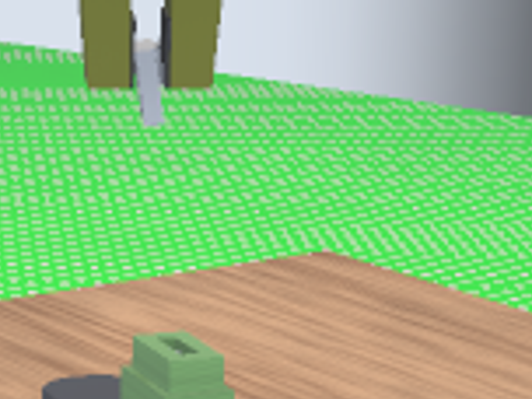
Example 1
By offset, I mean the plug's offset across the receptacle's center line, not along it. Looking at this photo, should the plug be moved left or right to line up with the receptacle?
It should be moved right.
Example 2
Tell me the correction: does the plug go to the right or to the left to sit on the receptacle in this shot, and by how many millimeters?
To the right, 7.2 millimeters
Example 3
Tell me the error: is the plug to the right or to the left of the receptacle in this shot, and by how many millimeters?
To the left, 7.2 millimeters
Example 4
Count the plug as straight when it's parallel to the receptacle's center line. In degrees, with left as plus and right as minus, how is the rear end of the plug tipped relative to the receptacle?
+8.3°
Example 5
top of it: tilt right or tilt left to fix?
right
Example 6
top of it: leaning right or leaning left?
left
